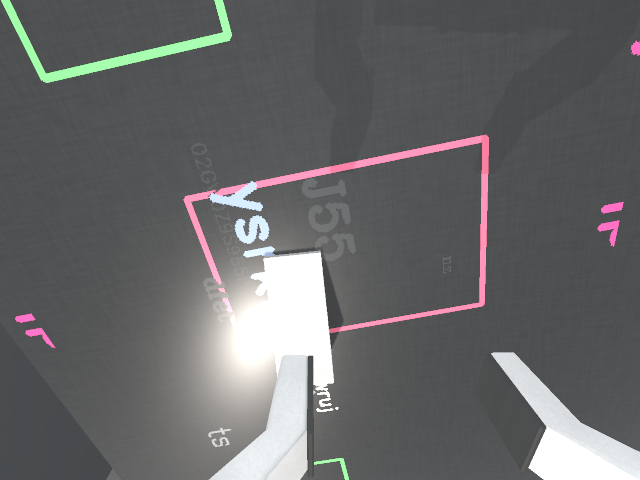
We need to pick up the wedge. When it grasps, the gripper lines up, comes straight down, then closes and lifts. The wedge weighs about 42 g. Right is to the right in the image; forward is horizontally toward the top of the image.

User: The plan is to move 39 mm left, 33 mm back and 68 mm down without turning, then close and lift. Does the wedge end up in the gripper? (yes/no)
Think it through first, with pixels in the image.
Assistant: Open fingertips: (252, 328) and (353, 327)
Their height above the table: 13 mm
Way in: clear.
The fingers overlap it by 11 mm from their tips.
Width at the pads: 37 mm
Once gripped, the pads press on it about 5° from head-on.
Weight: about 42 g
Center of mass: (301, 329), 3 mm horizontally from the middle of where it's gripped
The pads can hold that.
Answer: yes
